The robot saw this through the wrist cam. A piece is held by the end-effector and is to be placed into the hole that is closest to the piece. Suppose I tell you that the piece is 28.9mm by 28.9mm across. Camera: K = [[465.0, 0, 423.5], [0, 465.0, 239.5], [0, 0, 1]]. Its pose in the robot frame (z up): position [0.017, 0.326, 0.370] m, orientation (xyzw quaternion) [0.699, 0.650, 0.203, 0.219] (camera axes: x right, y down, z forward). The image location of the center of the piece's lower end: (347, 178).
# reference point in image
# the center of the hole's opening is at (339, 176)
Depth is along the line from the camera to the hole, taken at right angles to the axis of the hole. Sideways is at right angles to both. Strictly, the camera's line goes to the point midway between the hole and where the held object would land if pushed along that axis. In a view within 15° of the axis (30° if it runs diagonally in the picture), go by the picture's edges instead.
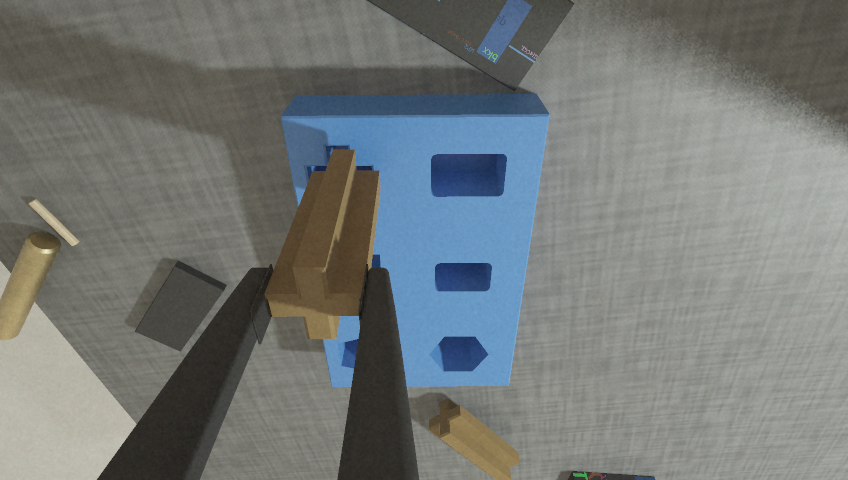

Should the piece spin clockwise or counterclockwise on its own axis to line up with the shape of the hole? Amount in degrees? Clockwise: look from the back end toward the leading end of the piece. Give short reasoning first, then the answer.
Across its leading end, its midline runs from (317, 179) to (377, 178)
Matched to the hole, that would run from (317, 179) to (377, 178)
So it's rolled about 0°
Answer: 0 deg
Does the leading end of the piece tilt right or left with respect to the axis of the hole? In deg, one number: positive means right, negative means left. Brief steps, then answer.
Leading end at (347, 178)
50 mm back along its center line: (330, 245)
If it were straight, that would be at (328, 244)
The difference has a component of 2.8 px right
At about 2.89 px/mm, that's 2.8 / 2.89 = 1.0 mm
Its back end leans asin(1.0 / 50) = 1° that way, so its leading end points left
Answer: -1
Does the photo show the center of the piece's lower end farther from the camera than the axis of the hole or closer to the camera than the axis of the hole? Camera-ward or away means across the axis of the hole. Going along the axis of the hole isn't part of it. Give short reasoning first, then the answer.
Leading end at (347, 178), hole at (339, 176)
Gap along the axis ≈ 8.4 mm
Pushed straight in, it lands at (349, 170)
Its miss has a component of 9.1 px closer to the camera
Scale that way ≈ 1.94 px/mm
Offset = 9.1 / 1.94 = 4.7 mm
Answer: closer
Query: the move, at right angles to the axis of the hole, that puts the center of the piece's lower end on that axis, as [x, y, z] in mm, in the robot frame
[2.8, -5.0, 0.0]
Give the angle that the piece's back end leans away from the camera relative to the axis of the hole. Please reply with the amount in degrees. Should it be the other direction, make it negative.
0
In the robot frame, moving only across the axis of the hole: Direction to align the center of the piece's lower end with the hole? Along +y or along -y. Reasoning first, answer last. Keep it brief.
Move right ≈ -3.4 mm, along [0.42, 0.91, 0.00]
Move farther from the camera ≈ 4.7 mm, along [0.91, -0.42, 0.00]
y: -3.4 × 0.91 + 4.7 × -0.42 = -5.1 mm
Answer: -y
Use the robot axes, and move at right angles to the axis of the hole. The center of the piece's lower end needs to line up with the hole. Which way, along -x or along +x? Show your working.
Move right ≈ -3.4 mm, along [0.42, 0.91, 0.00]
Move farther from the camera ≈ 4.7 mm, along [0.91, -0.42, 0.00]
x: -3.4 × 0.42 + 4.7 × 0.91 = 2.8 mm
Answer: +x
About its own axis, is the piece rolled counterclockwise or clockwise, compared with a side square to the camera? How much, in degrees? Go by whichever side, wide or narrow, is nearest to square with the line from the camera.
18 deg counterclockwise
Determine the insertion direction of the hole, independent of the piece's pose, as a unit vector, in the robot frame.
[0.00, 0.00, -1.00]
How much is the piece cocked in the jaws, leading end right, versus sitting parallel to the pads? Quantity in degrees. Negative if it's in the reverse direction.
-1
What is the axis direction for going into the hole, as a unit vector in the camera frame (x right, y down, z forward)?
[0.00, -0.57, 0.82]
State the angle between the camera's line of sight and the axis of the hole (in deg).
29
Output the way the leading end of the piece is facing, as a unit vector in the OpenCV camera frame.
[-0.02, -0.58, 0.82]
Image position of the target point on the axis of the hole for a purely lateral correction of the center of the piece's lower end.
(337, 185)
